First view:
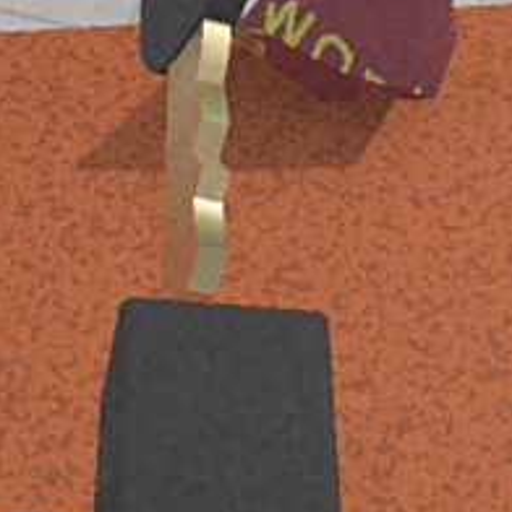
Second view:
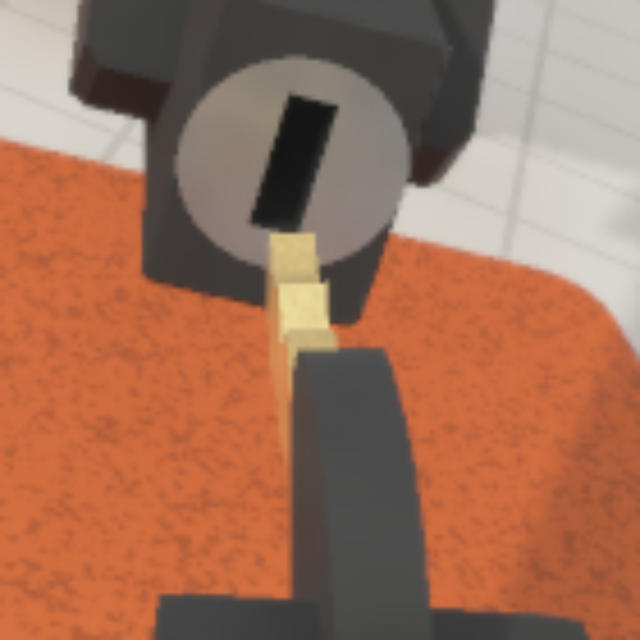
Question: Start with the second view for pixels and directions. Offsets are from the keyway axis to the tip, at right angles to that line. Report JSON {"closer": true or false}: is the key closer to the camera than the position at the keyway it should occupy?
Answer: {"closer": false}
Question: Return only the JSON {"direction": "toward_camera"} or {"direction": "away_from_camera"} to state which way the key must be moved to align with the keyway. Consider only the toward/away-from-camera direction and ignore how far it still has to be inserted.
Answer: {"direction": "toward_camera"}
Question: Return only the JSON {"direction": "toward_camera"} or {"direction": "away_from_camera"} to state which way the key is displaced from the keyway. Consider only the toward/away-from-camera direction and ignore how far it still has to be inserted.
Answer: {"direction": "away_from_camera"}
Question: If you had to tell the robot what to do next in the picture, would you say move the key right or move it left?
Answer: I'd say move it right.
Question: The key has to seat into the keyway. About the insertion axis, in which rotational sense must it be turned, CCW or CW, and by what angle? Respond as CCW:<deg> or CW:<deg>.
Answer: CW:16
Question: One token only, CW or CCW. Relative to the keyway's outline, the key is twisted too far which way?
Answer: CCW
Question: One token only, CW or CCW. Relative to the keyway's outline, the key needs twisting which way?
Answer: CW
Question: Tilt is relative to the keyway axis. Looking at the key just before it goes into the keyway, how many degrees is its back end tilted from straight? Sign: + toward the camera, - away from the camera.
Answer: +3°
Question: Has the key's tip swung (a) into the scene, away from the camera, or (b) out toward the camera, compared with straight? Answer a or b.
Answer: a
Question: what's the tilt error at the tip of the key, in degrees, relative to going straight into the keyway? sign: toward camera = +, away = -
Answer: -3°
